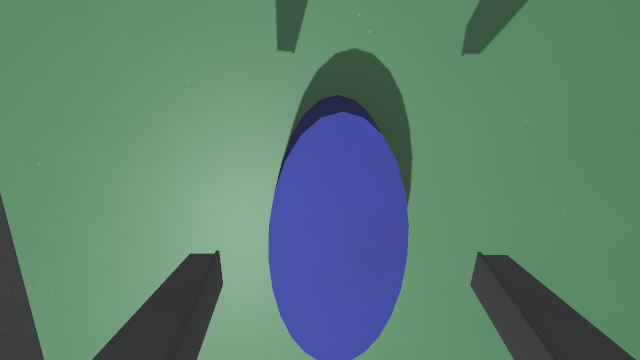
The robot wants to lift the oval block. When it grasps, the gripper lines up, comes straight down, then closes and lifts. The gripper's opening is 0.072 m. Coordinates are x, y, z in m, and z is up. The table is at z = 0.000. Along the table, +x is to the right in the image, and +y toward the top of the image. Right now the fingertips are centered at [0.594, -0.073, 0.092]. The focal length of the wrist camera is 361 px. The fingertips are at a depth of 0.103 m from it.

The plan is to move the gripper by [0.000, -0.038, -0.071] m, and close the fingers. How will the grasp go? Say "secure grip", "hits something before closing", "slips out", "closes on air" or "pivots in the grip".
secure grip

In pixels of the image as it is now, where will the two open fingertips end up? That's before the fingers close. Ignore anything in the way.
[264, 242] and [405, 242]

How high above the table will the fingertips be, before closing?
0.021 m

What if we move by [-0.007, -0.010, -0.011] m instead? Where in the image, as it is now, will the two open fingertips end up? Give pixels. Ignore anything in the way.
[209, 272] and [431, 273]

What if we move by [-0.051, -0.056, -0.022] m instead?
[122, 347] and [302, 348]

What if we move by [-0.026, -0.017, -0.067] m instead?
[203, 209] and [355, 210]

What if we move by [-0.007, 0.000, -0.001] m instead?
[198, 265] and [449, 266]
